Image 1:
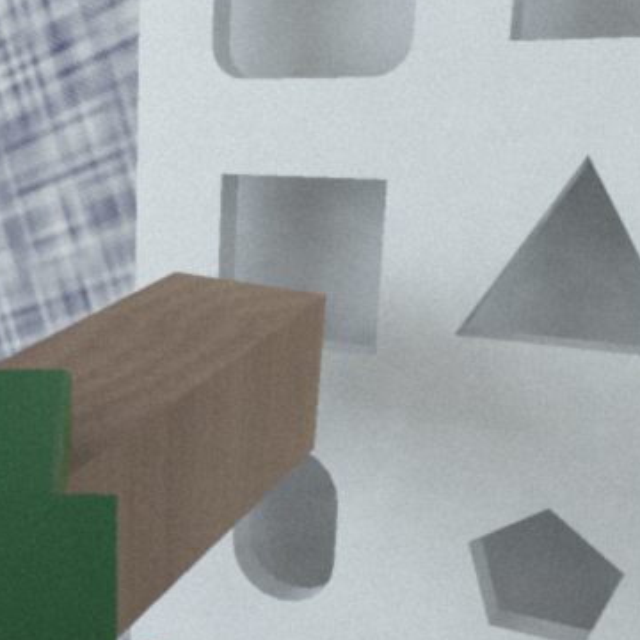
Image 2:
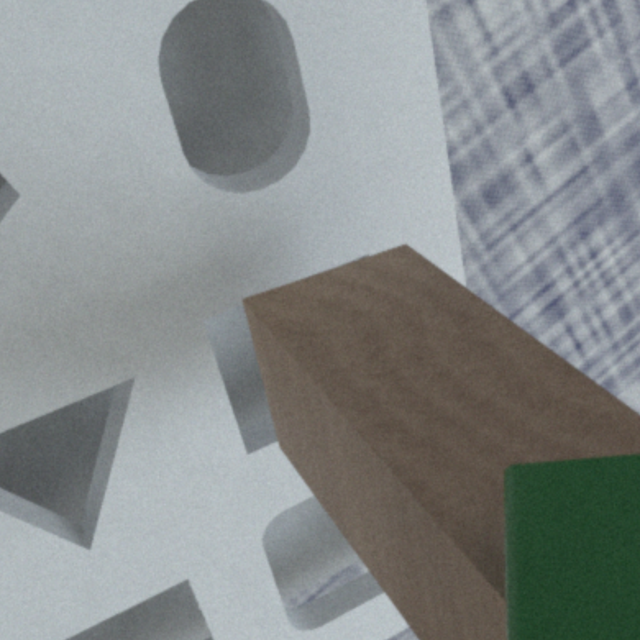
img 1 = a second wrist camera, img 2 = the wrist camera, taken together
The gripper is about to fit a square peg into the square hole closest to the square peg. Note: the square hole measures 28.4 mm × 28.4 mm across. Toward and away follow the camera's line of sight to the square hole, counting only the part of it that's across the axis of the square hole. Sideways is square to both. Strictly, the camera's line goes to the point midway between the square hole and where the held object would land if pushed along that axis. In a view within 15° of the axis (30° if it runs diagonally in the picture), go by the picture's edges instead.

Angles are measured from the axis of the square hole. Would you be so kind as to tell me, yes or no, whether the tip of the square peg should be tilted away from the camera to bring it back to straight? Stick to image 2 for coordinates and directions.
No

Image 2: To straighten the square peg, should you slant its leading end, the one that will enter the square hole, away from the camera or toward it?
toward

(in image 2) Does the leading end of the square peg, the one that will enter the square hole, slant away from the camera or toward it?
away

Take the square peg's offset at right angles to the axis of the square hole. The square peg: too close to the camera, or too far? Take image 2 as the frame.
Too close

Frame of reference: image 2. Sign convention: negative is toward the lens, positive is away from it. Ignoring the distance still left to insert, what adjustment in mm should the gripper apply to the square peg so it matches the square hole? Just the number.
12

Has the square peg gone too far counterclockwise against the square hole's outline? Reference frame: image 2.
No
